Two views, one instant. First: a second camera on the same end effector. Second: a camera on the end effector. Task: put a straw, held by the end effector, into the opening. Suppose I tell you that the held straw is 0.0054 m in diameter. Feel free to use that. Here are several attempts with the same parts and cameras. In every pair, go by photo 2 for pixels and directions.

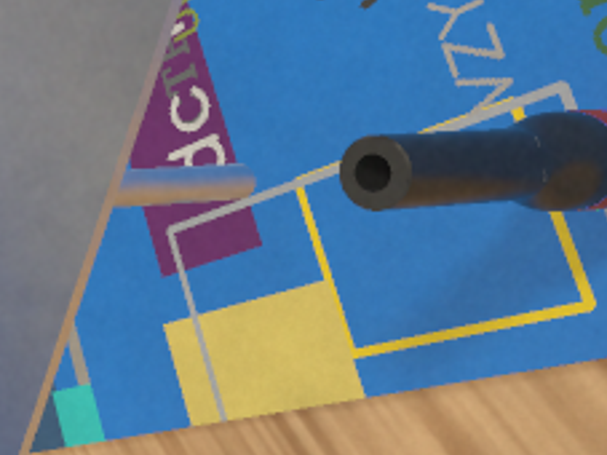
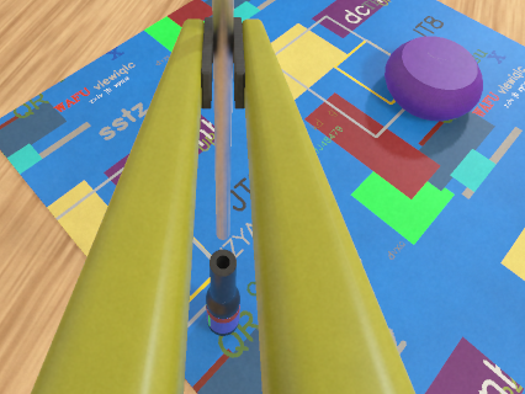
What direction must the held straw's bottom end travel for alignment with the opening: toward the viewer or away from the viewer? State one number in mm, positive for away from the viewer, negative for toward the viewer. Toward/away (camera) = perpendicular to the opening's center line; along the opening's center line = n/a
0.0

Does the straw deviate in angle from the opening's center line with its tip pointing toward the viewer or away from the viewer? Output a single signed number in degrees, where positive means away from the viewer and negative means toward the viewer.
0

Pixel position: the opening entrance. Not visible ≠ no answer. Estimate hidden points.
[223, 262]

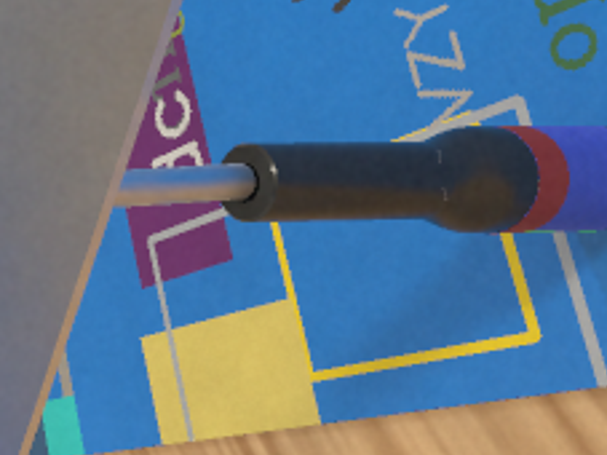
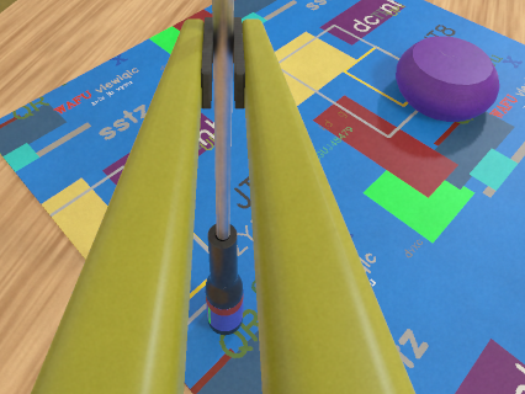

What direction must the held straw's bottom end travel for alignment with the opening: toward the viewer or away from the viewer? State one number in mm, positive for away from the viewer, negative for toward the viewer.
0.0

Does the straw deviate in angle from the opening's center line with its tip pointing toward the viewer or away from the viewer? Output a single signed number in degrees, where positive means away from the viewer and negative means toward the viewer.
7

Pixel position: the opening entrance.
[222, 234]

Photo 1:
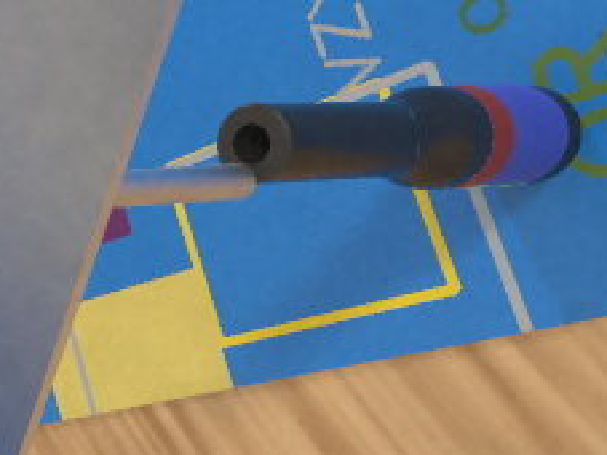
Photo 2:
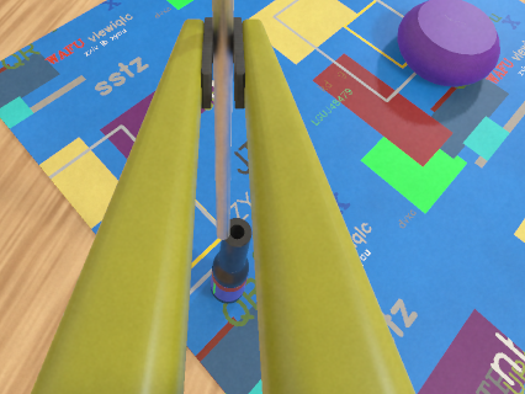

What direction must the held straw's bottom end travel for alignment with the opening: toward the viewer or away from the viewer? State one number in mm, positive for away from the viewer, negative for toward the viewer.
1.8

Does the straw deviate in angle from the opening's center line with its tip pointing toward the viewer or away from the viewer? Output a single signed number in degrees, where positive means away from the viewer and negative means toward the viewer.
-4

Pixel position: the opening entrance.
[237, 231]

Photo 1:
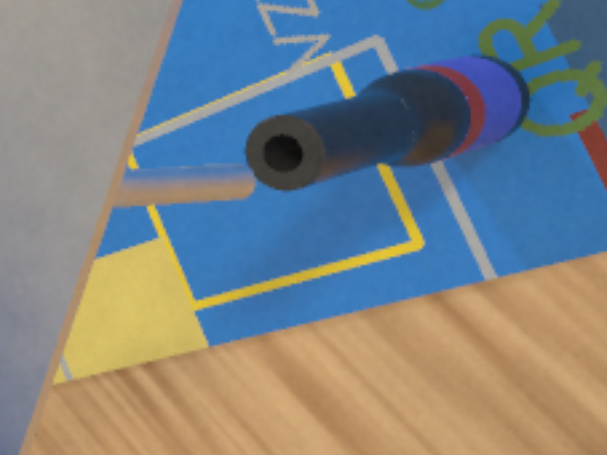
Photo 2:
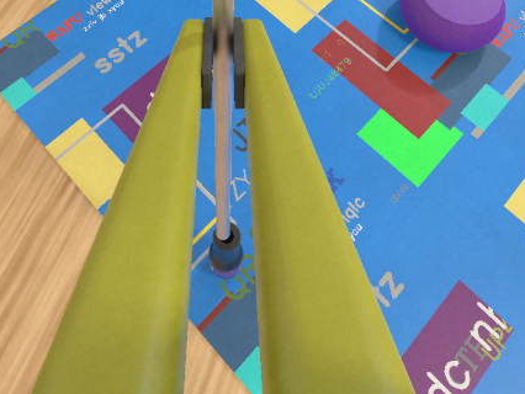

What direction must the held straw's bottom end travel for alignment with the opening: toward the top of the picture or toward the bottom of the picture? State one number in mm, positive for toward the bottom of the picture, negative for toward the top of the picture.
-1.6

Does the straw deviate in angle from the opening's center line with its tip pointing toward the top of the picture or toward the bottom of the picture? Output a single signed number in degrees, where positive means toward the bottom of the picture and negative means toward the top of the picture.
15

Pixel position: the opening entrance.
[226, 236]
